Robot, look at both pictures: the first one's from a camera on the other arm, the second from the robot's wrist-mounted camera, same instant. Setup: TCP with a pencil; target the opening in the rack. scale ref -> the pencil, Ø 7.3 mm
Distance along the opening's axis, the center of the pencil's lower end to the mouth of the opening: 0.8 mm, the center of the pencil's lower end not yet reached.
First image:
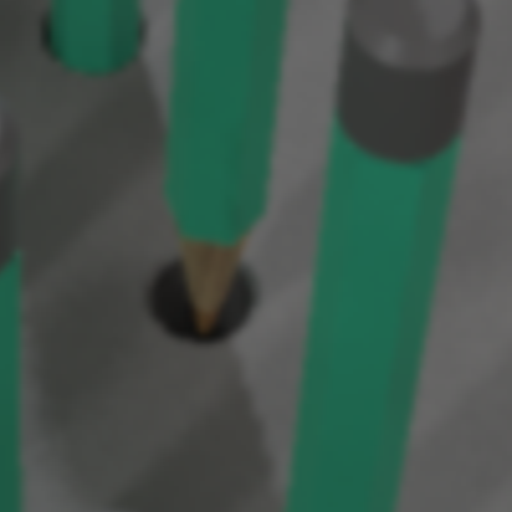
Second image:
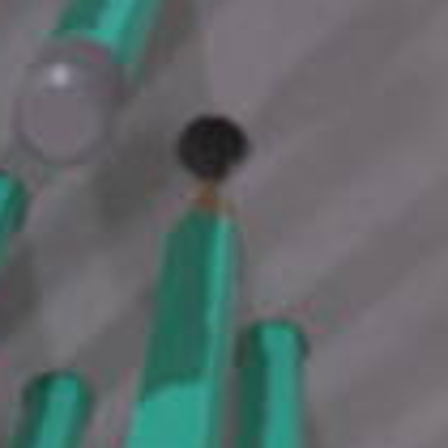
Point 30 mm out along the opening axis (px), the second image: (196, 251)
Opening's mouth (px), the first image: (202, 293)
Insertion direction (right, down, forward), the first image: [-0.03, 0.69, 0.73]
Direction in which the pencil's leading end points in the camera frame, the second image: [0.00, -0.31, 0.95]
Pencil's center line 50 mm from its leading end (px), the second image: (182, 399)
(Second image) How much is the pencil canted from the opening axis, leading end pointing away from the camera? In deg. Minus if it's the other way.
-2
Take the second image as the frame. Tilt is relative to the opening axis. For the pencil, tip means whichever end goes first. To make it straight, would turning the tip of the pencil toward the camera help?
No
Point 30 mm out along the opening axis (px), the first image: (219, 55)
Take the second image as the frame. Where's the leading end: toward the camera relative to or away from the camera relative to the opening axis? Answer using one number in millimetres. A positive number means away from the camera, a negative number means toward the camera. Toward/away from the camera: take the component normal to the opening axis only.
3
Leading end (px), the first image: (205, 327)
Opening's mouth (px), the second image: (212, 149)
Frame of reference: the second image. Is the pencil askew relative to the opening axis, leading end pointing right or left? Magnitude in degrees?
0°
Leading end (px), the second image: (211, 181)
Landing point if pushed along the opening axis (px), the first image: (204, 333)
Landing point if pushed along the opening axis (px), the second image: (211, 178)
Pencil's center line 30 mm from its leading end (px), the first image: (223, 99)
